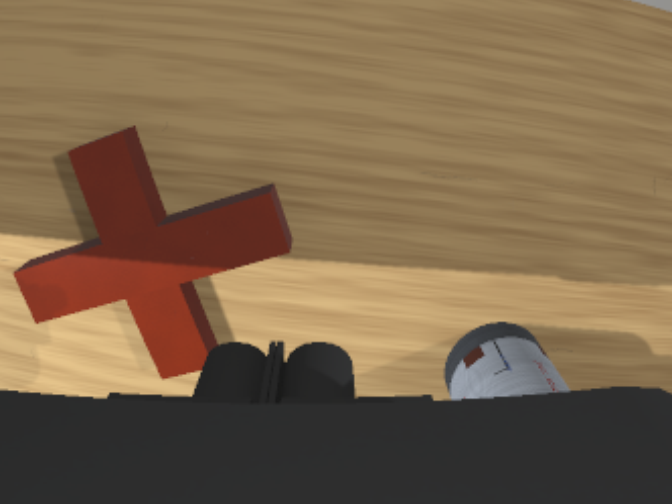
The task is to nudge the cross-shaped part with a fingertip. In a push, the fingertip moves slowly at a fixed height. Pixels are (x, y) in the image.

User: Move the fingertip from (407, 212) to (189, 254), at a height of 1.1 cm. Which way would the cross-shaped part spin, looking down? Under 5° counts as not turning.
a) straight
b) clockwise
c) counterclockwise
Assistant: a
